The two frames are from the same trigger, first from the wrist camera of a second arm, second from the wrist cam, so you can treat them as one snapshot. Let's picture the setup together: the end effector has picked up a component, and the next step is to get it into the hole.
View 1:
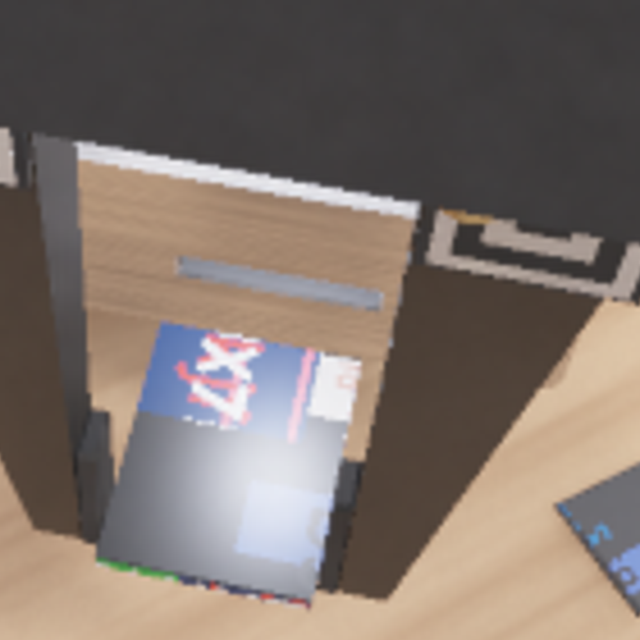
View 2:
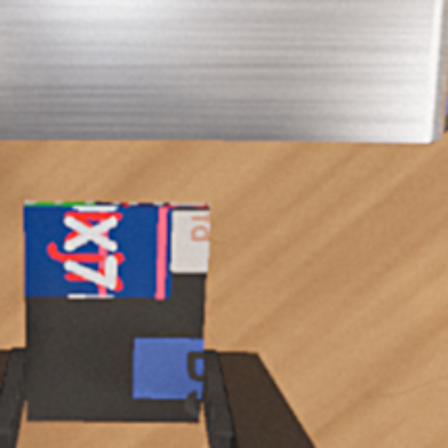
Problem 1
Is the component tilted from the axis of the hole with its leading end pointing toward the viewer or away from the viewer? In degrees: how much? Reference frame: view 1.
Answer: Toward, 2°
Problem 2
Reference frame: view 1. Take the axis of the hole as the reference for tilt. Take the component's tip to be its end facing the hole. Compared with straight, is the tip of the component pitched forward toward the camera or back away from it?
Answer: The tip is pitched forward toward the camera.
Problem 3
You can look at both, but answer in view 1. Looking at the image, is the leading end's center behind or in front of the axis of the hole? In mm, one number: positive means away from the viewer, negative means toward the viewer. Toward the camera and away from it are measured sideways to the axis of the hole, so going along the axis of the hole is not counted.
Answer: -3
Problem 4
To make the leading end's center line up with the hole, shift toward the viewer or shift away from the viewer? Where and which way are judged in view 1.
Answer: Away
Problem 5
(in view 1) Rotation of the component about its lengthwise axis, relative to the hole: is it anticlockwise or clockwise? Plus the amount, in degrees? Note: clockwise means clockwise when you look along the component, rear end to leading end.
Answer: 0°
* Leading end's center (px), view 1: [260, 344]
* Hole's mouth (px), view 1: [278, 283]
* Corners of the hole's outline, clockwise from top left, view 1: [179, 257], [380, 293], [377, 309], [179, 274]
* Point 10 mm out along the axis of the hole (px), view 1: [263, 347]
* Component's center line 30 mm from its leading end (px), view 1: [206, 568]
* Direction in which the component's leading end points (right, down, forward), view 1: [0.21, -0.83, 0.52]
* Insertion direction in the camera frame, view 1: [0.19, -0.82, 0.55]
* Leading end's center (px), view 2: [116, 204]
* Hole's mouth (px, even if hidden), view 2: [118, 107]
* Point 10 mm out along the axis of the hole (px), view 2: [118, 181]
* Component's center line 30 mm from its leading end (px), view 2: [113, 406]
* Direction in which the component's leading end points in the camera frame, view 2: [0.02, -0.96, -0.27]
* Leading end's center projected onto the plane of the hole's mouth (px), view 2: [117, 113]
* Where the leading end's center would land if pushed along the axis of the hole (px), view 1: [278, 266]
